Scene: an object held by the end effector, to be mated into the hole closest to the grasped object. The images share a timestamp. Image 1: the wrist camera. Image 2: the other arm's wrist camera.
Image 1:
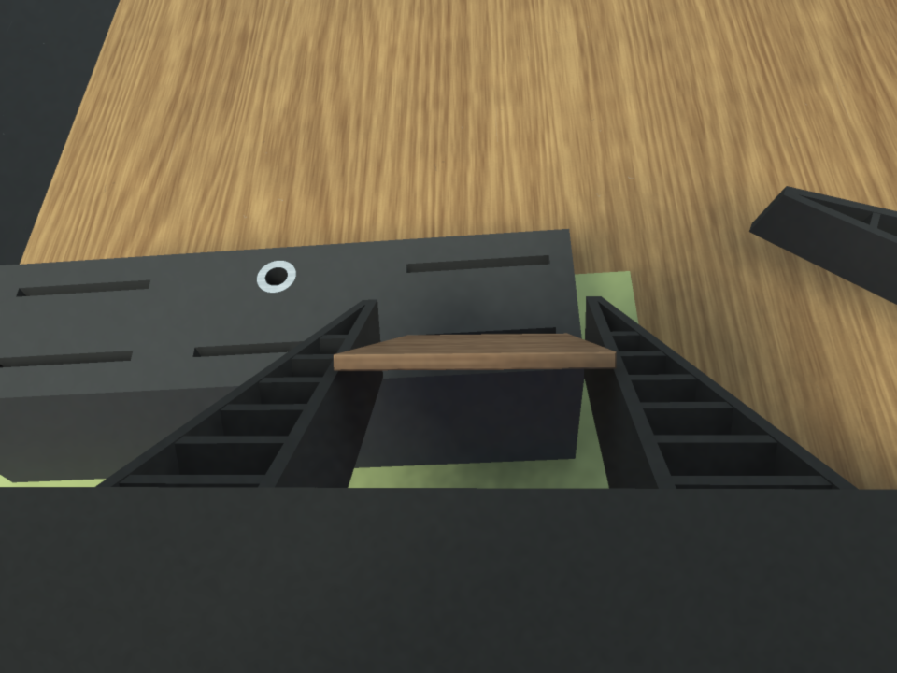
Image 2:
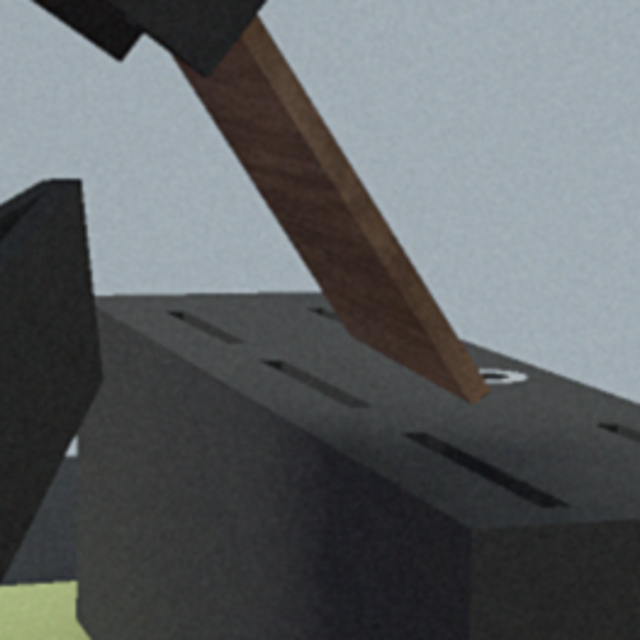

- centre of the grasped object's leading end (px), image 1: [486, 338]
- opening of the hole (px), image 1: [479, 336]
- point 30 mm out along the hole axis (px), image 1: [471, 267]
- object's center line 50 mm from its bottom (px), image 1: [480, 349]
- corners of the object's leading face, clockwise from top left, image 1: [407, 335], [567, 333], [567, 342], [407, 344]
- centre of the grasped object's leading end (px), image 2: [415, 362]
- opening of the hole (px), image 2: [478, 466]
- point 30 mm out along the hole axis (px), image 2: [486, 173]
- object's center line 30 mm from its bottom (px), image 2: [255, 109]
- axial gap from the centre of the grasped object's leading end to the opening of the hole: 11.3 mm
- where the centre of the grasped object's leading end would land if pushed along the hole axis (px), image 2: [413, 474]
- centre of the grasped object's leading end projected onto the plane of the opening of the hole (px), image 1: [489, 362]

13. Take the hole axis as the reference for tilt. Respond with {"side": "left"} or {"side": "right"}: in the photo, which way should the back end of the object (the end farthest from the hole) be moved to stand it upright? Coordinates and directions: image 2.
{"side": "right"}

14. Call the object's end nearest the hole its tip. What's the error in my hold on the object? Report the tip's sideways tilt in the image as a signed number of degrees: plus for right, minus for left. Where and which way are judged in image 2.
32°

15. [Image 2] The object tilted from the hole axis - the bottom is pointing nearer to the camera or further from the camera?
further

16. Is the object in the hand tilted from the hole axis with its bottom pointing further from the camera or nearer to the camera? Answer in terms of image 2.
further

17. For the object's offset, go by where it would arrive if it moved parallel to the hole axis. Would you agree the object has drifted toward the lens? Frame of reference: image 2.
Yes

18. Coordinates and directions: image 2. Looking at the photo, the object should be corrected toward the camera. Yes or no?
No

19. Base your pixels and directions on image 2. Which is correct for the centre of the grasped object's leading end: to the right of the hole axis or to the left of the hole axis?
left

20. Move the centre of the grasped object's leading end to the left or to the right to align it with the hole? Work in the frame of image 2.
right

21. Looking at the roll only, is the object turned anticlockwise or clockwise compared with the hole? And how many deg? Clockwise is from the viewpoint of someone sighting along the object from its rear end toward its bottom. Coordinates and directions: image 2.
clockwise, 2 deg

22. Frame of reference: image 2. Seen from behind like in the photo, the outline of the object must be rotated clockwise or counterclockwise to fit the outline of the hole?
counterclockwise

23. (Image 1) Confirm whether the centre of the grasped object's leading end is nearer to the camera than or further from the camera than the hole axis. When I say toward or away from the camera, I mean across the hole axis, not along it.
nearer

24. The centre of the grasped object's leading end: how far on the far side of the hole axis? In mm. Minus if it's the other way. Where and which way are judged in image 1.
-8.0
